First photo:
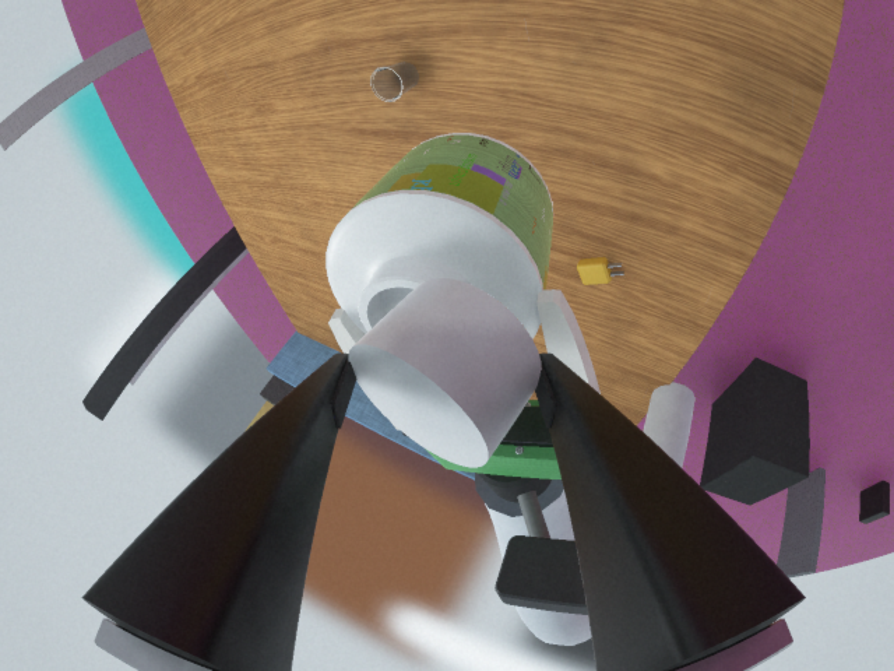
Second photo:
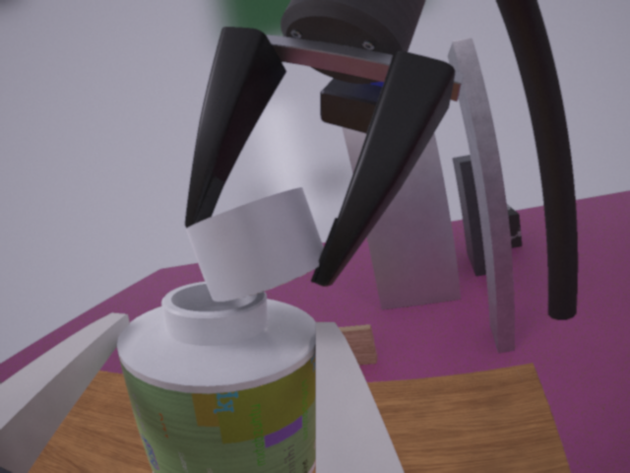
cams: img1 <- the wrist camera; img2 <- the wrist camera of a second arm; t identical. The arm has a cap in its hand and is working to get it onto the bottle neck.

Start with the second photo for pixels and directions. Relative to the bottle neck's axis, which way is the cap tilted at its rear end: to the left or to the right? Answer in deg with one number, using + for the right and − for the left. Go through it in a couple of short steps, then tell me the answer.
Leading end at (269, 277)
20 mm back along its center line: (252, 231)
If it were straight, that would be at (268, 228)
The difference has a component of 15.3 px to the left
At about 2.49 px/mm, that's 15.3 / 2.49 = 6.1 mm
Its rear end leans asin(6.1 / 20) = 18° that way, so its leading end points to the right
So: -18

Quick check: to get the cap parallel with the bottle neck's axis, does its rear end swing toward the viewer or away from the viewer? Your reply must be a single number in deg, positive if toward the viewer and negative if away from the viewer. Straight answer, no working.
9

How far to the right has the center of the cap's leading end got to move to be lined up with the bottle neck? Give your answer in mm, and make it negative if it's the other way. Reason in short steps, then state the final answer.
Leading end at (269, 277), bottle neck at (213, 295)
Gap along the axis ≈ 8.5 mm
Pushed straight on, it lands at (270, 297)
Its miss has a component of 56.2 px to the right
Scale that way ≈ 2.38 px/mm
Offset = 56.2 / 2.38 = 23.6 mm
So: -23.6

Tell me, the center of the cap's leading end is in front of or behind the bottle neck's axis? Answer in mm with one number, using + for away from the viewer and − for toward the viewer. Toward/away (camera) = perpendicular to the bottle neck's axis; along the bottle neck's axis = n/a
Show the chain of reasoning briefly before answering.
The second photo: leading end at (269, 277), bottle neck at (213, 295)
The first photo: leading end at (471, 343), bottle neck at (413, 327)
Let g be the gap along the axis, d the offset away from the second photo's camera, and s the offset to the right in the second photo
s ≈ 23.6 mm
In the second photo it looks 5.6 mm out along the axis: 0.95 g + 0.32 d - 0.03 s = 5.6
In the first photo it looks 18.7 mm across the axis (right is positive): -0.79 d + 0.61 s = 18.7
Solving: g = 8.5 mm, d = -5.4 mm
So: -5.4
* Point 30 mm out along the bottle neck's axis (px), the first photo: (383, 395)
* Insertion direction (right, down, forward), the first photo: [0.28, -0.74, 0.62]
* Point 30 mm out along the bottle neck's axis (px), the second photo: (209, 225)
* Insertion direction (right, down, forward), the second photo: [0.00, 0.98, 0.18]
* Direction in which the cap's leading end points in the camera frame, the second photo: [0.33, 0.94, 0.09]
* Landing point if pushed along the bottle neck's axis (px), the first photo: (477, 324)
